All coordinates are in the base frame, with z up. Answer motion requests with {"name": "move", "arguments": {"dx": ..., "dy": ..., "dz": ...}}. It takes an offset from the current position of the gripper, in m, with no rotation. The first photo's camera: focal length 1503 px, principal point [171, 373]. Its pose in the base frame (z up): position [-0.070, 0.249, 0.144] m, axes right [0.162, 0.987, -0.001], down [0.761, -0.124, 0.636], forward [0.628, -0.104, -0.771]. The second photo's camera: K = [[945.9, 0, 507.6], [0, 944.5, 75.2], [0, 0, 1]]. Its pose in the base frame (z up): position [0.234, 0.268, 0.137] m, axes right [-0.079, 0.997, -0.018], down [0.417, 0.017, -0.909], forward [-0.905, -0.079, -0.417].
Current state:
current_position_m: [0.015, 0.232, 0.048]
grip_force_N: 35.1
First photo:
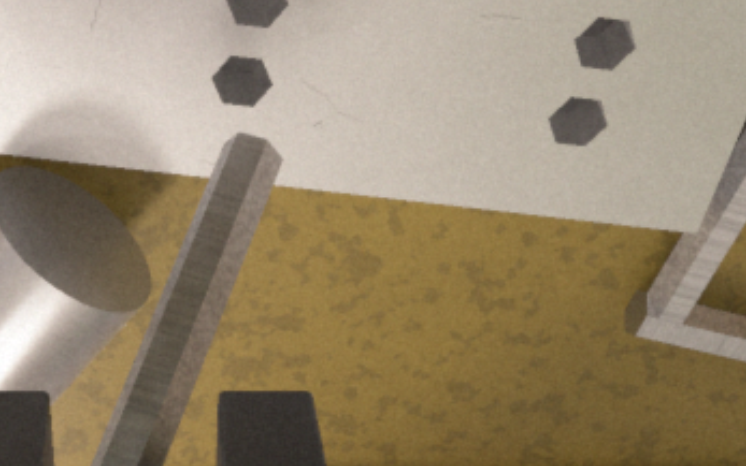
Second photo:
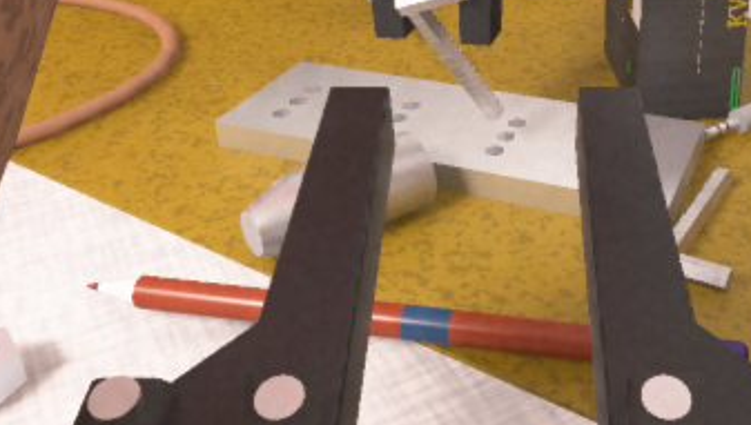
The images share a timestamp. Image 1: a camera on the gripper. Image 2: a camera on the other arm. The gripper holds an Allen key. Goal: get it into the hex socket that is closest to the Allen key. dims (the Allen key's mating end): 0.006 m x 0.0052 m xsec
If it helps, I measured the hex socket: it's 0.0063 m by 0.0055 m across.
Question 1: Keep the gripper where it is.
{"name": "move", "arguments": {"dx": 0.000, "dy": 0.000, "dz": 0.000}}

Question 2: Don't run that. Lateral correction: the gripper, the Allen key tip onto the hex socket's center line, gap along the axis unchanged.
{"name": "move", "arguments": {"dx": -0.001, "dy": -0.001, "dz": 0.000}}
